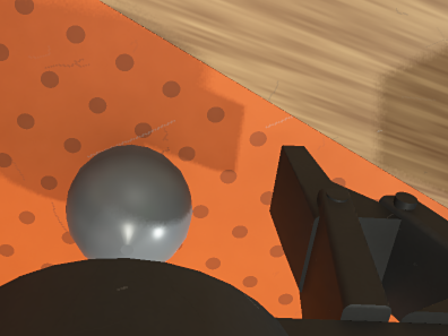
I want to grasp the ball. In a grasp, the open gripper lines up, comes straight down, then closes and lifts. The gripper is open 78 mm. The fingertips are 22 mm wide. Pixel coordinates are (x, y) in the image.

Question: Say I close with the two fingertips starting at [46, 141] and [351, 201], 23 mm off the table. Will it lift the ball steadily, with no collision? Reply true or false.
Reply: false
